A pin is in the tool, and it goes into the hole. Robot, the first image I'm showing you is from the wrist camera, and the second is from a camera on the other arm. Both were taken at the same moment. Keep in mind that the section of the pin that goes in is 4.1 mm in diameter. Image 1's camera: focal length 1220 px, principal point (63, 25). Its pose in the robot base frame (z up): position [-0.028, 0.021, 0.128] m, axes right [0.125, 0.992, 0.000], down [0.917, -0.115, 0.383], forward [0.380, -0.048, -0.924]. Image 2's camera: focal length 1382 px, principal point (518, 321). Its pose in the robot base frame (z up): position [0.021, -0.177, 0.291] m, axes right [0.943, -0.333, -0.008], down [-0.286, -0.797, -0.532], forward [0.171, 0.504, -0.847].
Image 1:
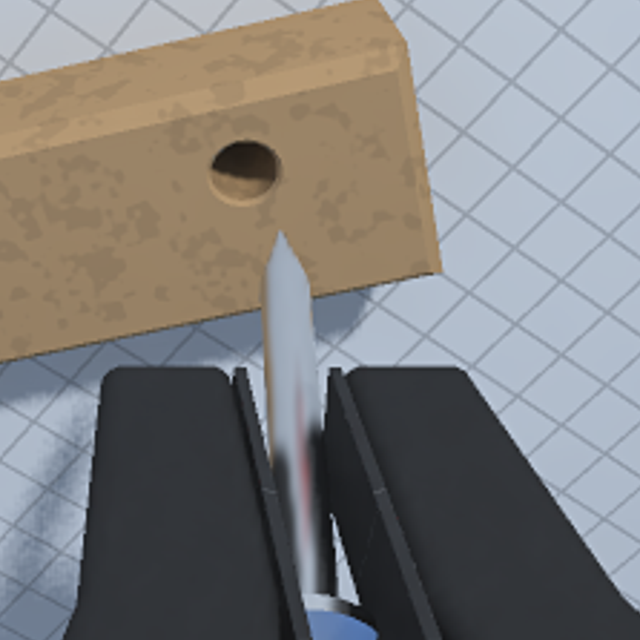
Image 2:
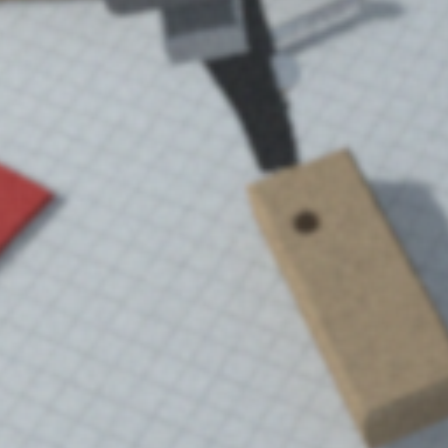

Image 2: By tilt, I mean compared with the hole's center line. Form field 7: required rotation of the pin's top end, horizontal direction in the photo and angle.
Left, 10°
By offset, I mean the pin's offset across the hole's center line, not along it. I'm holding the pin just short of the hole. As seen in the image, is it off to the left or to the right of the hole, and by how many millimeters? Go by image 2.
To the left, 5 mm
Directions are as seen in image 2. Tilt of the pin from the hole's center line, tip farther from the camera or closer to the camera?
farther
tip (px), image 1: (280, 233)
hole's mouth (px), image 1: (244, 173)
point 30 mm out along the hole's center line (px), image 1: (294, 353)
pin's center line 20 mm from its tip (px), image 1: (294, 416)
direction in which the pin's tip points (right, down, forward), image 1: [0.10, -0.54, 0.84]
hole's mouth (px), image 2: (307, 221)
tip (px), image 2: (273, 174)
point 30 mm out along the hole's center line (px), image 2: (289, 143)
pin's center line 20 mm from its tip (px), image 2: (276, 123)
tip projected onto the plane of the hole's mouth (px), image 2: (286, 225)
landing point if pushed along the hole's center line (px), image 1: (248, 129)
